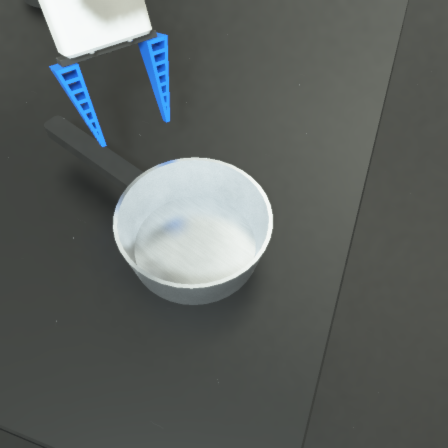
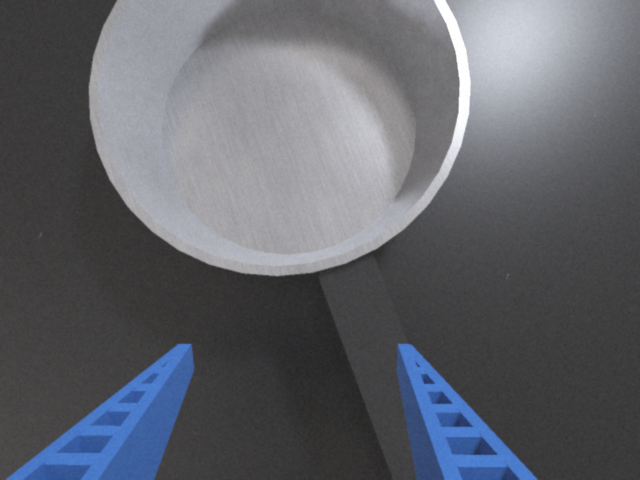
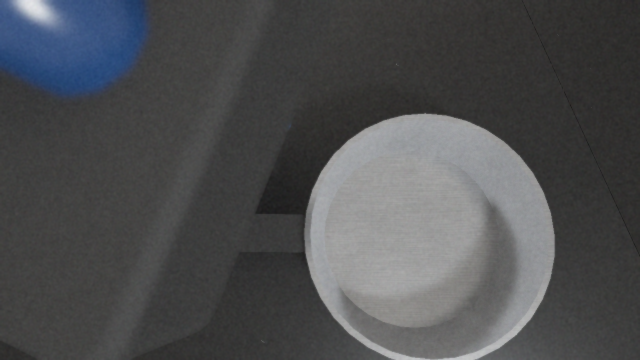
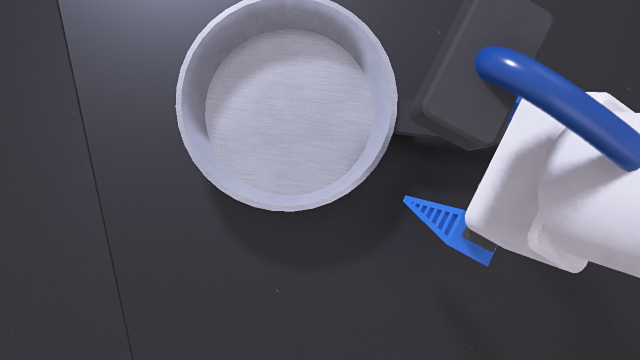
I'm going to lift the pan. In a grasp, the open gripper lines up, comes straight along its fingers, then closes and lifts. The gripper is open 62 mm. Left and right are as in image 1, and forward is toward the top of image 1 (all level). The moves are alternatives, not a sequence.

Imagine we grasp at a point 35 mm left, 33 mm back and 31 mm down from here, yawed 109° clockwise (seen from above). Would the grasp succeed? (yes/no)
no

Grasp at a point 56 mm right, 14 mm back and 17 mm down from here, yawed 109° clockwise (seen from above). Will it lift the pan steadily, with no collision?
No.

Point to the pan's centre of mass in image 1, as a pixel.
(187, 230)
